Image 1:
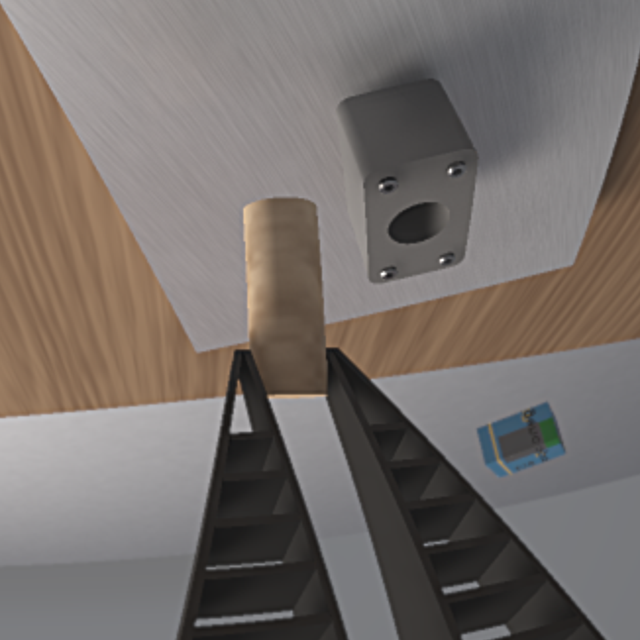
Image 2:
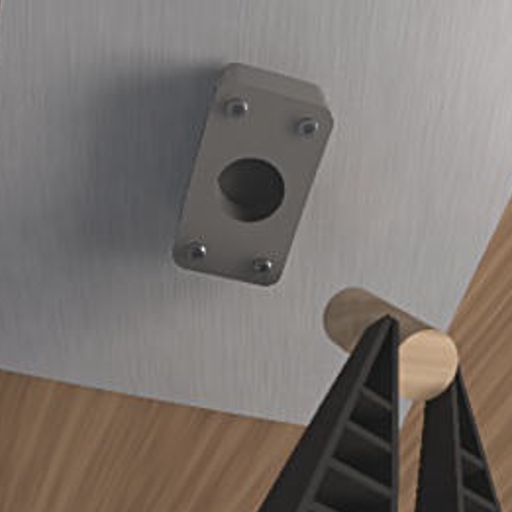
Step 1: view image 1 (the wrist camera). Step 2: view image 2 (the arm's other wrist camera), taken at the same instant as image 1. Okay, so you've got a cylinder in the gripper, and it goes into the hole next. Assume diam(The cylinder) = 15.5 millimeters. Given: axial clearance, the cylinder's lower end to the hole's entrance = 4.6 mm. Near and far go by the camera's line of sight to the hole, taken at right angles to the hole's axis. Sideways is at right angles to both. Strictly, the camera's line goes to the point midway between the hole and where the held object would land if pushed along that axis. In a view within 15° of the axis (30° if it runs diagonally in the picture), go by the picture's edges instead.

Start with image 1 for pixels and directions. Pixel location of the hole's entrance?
[419, 223]
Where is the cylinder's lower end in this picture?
[279, 209]
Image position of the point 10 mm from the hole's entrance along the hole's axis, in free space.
[431, 258]
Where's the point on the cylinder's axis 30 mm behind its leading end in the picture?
[287, 354]
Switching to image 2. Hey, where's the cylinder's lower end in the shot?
[351, 317]
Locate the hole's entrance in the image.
[250, 190]
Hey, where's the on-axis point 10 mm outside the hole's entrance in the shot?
[250, 207]
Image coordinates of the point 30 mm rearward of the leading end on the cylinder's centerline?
[406, 353]
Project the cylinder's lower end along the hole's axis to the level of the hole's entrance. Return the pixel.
[349, 307]
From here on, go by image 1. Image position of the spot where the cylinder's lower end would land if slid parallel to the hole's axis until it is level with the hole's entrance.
[275, 192]
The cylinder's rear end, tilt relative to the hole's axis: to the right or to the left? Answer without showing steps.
left
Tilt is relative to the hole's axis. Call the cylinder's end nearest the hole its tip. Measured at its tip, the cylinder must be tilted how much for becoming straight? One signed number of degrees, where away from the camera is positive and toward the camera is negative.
+18°
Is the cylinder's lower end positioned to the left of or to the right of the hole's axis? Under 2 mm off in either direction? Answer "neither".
left
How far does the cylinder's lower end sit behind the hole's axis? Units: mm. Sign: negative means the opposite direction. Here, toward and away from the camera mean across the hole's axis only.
-28.5
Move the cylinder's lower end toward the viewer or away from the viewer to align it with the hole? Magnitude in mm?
away, 28.5 mm
